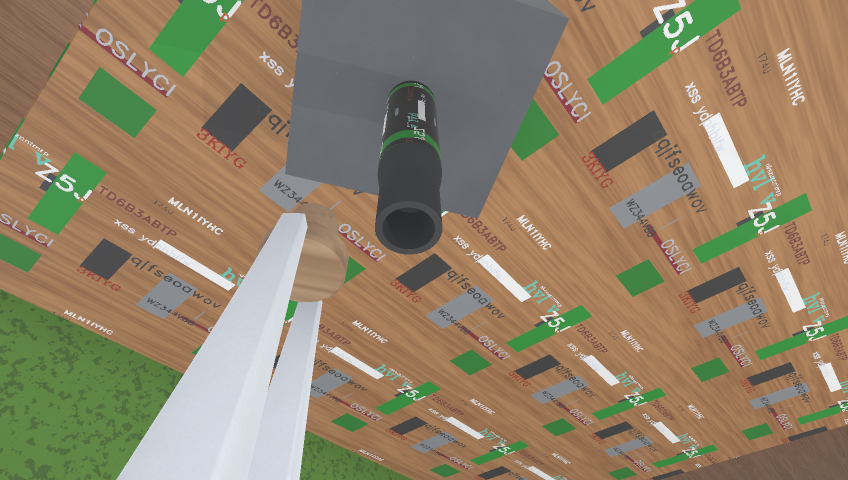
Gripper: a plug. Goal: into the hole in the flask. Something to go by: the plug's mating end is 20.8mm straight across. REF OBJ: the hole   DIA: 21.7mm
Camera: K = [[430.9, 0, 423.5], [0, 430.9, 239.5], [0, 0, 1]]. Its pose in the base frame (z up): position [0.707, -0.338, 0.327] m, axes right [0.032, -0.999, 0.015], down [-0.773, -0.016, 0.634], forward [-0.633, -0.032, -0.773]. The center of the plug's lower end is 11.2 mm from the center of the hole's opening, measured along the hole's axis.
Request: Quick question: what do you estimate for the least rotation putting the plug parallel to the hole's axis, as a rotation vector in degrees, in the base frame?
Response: [0, 0, 0]
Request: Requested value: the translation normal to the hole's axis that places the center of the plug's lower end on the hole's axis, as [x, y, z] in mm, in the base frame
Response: [-11.4, -34.8, 0.0]
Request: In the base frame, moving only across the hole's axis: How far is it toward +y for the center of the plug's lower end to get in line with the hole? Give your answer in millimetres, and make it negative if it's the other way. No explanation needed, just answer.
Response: -34.8
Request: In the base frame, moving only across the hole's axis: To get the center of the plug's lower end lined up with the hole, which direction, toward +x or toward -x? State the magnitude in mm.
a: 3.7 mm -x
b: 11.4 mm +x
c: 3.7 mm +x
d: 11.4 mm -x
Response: d
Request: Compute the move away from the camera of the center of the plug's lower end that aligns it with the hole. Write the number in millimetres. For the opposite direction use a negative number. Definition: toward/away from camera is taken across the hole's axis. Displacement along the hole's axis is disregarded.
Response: 5.3
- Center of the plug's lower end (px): (315, 221)
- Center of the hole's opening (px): (408, 229)
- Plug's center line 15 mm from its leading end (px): (307, 247)
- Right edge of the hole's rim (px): (434, 233)
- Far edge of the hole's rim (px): (404, 248)
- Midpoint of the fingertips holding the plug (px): (304, 259)
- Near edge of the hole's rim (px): (413, 207)
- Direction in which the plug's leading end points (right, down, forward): [-0.01, -0.63, 0.77]
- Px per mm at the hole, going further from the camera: 1.9
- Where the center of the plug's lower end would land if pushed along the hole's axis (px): (320, 204)
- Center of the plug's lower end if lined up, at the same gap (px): (408, 246)
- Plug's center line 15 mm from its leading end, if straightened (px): (307, 247)
